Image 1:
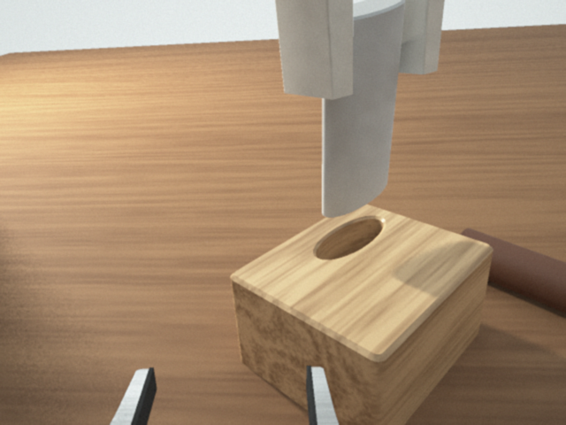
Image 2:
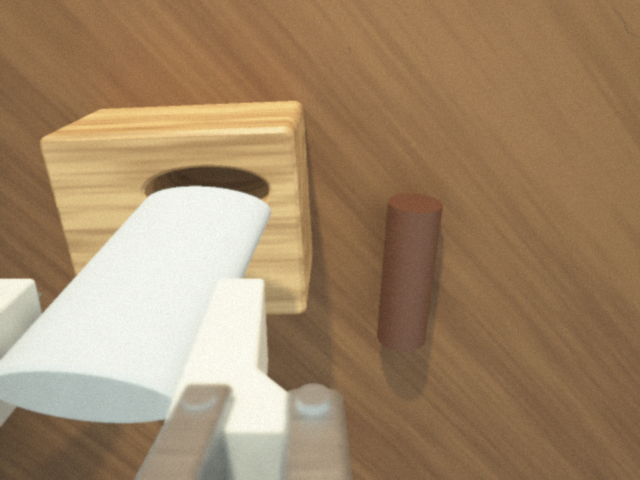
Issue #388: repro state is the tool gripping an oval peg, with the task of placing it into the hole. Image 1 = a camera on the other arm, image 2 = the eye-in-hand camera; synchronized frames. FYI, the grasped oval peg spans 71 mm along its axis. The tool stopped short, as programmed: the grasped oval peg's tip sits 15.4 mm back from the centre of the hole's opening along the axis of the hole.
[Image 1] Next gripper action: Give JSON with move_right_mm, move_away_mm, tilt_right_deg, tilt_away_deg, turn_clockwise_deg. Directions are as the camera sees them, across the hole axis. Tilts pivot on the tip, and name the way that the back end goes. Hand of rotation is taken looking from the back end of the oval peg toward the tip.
{"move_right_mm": -1.6, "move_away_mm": -4.2, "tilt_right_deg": -2, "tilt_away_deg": 8, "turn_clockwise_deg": -3}
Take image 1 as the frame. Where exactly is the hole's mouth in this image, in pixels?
[351, 236]
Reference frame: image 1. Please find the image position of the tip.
[355, 197]
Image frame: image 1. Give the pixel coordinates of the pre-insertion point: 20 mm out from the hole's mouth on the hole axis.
[351, 191]
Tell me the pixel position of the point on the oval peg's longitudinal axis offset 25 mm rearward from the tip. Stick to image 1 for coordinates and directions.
[359, 140]
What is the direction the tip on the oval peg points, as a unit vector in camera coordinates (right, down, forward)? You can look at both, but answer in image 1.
[0.05, 0.81, 0.59]
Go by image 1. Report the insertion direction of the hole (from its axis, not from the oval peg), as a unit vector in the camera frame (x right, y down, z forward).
[0.06, 0.89, 0.46]
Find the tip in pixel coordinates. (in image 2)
[207, 207]
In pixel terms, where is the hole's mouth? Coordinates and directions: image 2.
[206, 192]
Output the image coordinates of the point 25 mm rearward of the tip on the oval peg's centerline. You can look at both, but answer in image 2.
[176, 254]
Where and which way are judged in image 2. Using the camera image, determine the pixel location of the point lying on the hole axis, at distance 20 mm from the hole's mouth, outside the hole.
[189, 217]
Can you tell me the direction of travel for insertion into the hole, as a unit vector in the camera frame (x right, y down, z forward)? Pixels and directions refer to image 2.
[0.03, -0.42, 0.91]
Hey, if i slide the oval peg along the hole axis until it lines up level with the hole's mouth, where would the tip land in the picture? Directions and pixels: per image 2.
[219, 188]
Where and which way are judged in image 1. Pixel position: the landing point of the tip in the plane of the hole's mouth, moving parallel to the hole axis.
[355, 231]
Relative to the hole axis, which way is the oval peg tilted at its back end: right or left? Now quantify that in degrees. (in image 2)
5 degrees left
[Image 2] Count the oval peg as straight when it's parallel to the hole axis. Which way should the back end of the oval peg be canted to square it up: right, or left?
It should be canted right.
